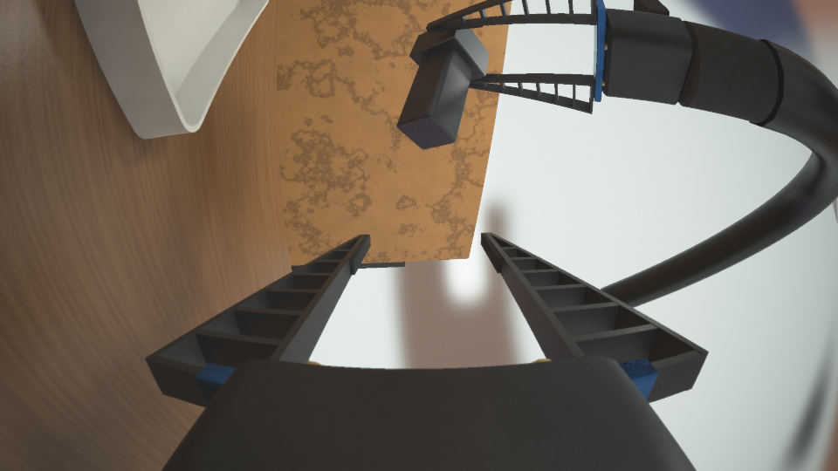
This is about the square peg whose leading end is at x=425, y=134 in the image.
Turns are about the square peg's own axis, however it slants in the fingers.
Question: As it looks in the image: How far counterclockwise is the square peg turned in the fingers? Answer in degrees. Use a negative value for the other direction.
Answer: 17.1
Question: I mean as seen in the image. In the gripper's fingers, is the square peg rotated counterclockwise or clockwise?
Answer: counterclockwise
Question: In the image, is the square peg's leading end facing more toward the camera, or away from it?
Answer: toward
